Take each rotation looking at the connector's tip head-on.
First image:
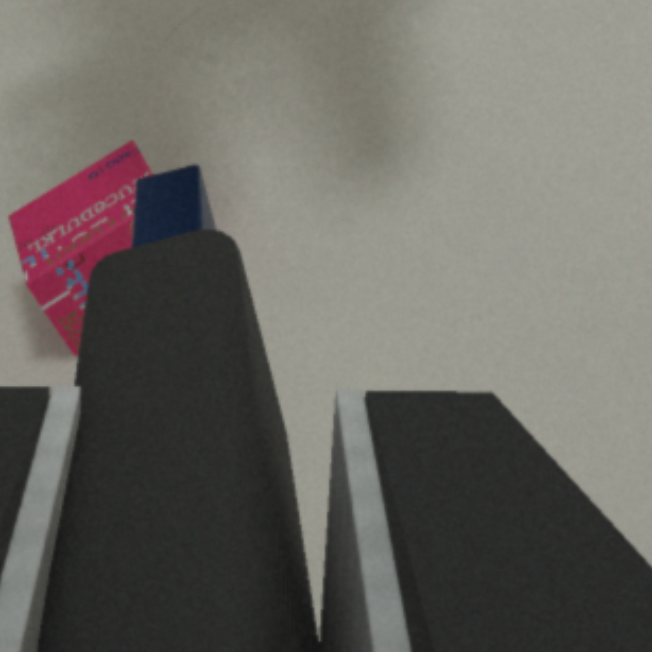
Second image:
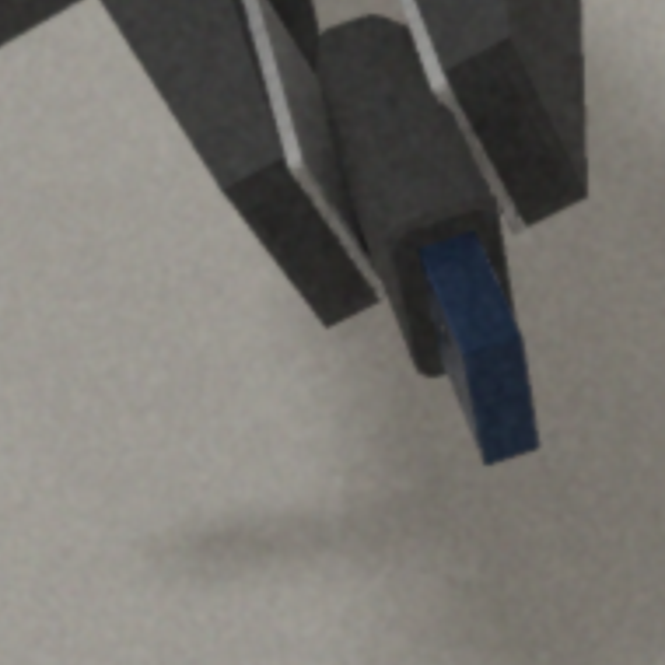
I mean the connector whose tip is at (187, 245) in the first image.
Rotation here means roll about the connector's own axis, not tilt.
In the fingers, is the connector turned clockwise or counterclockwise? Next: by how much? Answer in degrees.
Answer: 15.4° clockwise
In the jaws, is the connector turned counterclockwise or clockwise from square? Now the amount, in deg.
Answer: 15.4° clockwise
